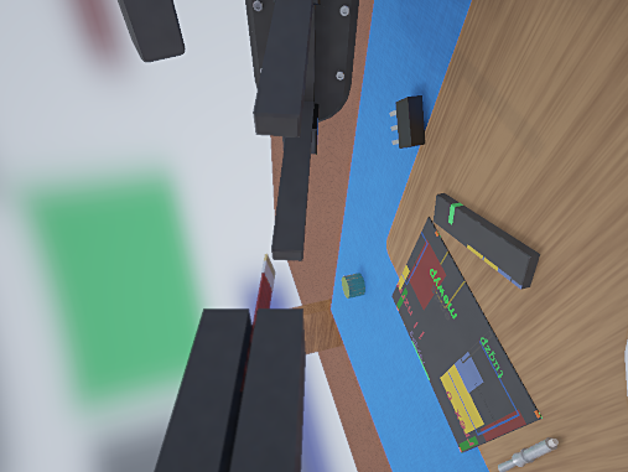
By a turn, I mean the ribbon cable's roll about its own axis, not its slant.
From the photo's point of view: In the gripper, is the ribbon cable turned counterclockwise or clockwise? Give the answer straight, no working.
Counterclockwise
